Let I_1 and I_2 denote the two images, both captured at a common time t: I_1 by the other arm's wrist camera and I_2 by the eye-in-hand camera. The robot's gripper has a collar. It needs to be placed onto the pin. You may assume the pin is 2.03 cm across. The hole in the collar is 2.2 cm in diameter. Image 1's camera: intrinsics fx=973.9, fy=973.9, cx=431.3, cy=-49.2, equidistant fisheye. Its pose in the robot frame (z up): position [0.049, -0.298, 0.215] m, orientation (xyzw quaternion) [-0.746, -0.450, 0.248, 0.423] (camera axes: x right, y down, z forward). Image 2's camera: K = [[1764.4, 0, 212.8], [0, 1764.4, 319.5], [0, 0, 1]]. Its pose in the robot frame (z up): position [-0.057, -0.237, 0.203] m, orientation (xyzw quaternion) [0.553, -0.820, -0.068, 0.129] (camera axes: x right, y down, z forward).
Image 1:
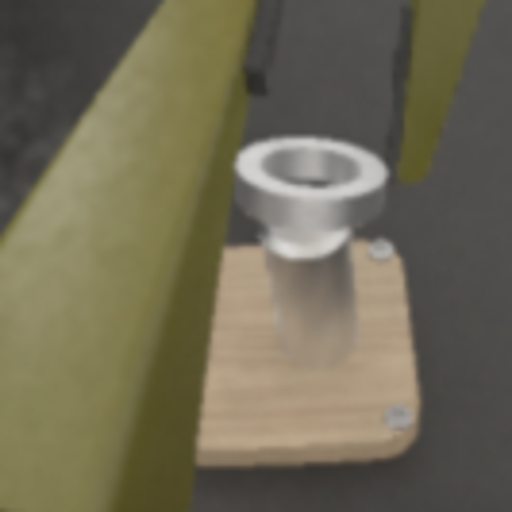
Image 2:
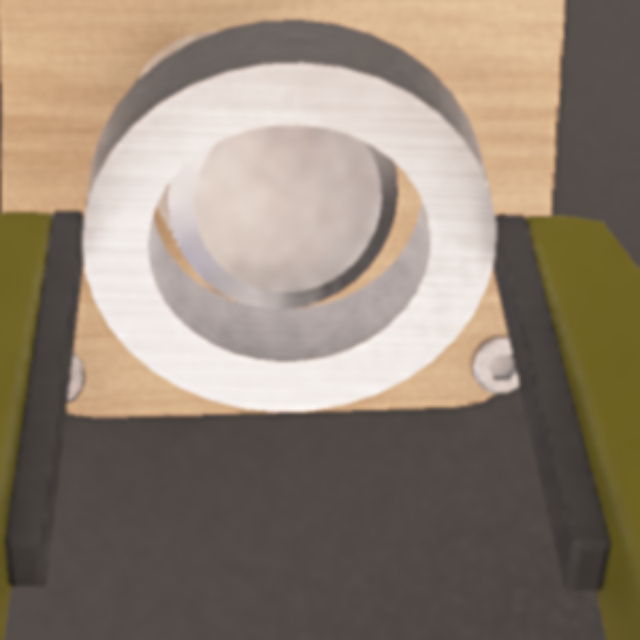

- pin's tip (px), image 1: [304, 218]
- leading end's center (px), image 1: [309, 198]
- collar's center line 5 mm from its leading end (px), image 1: [310, 177]
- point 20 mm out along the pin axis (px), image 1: [297, 152]
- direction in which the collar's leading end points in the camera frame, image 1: [-0.10, 0.98, 0.17]
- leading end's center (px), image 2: [286, 197]
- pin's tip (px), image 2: [288, 200]
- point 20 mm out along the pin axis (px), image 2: [335, 250]
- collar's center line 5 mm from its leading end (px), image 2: [288, 230]
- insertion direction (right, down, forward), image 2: [-0.14, -0.25, 0.96]
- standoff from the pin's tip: 8 mm
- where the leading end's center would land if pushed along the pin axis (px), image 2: [270, 180]
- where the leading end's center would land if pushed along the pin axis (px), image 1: [311, 223]
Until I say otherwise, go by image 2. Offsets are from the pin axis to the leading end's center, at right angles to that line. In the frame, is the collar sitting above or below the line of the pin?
Above
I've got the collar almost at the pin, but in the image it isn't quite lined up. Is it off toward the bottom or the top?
top
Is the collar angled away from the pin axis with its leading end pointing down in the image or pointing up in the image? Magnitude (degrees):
20 deg up
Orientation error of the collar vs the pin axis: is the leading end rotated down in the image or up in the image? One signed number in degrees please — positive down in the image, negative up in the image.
-20
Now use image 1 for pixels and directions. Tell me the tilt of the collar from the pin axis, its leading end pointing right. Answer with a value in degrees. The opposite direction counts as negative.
-9
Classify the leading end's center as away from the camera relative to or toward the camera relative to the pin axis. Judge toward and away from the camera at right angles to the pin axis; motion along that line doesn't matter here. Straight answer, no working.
toward
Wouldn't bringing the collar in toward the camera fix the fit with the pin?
No
